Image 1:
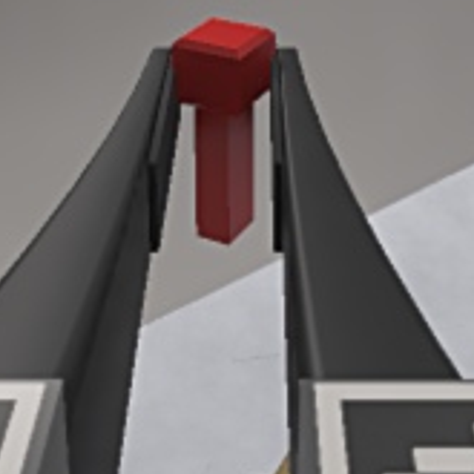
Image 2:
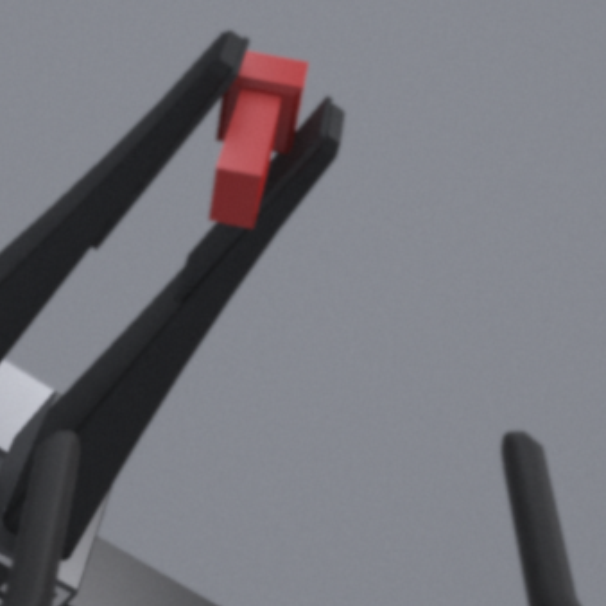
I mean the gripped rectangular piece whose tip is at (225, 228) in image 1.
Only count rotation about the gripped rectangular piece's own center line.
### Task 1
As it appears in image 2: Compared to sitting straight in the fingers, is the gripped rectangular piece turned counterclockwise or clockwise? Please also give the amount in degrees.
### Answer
28° counterclockwise
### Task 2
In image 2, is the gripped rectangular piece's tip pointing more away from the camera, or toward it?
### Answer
toward
